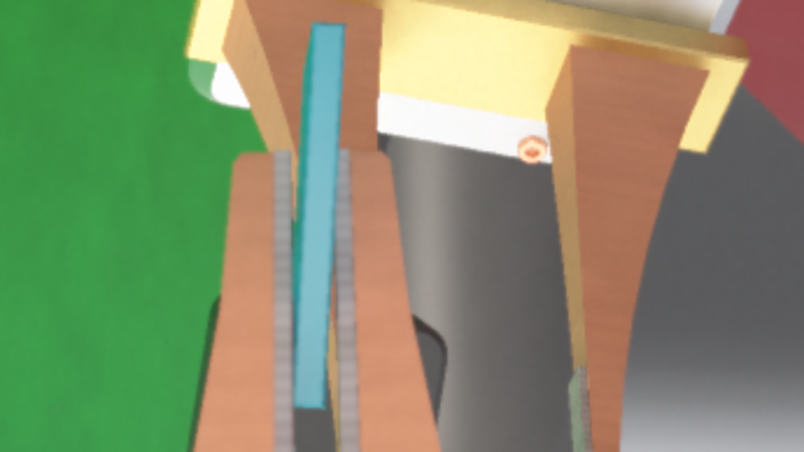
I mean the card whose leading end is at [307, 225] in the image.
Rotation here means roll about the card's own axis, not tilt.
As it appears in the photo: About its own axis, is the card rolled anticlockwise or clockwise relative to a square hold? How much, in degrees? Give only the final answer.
Clockwise, 4°
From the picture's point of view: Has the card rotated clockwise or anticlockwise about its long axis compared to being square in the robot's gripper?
Clockwise
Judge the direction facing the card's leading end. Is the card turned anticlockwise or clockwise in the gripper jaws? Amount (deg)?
Anticlockwise, 4°
